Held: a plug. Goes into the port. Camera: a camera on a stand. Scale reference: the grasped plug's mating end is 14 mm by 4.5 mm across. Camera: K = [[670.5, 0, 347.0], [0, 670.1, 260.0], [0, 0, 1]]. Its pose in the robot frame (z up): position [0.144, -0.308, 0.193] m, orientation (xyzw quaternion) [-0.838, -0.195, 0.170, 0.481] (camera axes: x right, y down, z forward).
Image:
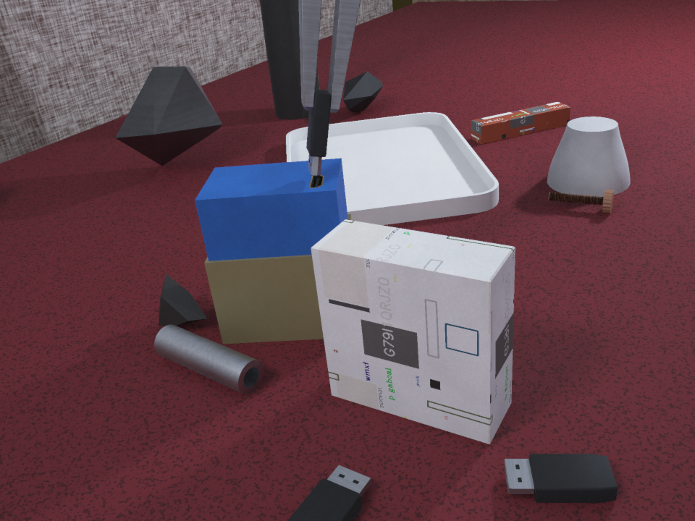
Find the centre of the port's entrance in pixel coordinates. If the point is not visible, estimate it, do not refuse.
(317, 181)
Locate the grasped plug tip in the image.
(314, 172)
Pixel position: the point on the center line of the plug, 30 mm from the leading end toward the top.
(319, 105)
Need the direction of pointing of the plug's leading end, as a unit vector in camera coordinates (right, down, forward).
[-0.10, 0.93, 0.35]
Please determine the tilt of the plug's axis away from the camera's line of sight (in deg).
76°
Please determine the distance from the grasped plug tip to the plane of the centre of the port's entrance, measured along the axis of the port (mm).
4 mm
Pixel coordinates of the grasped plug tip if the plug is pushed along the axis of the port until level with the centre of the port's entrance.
(315, 180)
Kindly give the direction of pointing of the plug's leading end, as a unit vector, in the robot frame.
[-0.10, -0.22, -0.97]
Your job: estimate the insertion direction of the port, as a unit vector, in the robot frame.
[0.00, 0.00, -1.00]
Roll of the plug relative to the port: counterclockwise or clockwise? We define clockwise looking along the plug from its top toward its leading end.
Counterclockwise
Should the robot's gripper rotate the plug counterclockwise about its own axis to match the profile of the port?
No
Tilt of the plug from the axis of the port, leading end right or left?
Left
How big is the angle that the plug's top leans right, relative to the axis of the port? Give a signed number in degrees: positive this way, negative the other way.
+12
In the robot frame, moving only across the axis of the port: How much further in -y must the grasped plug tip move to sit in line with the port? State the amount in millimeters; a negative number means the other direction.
0
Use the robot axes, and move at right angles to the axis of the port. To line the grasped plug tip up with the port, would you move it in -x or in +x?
+x
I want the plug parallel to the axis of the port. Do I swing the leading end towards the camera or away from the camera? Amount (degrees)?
Away, 7°
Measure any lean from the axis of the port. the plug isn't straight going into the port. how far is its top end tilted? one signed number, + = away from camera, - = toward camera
+7°
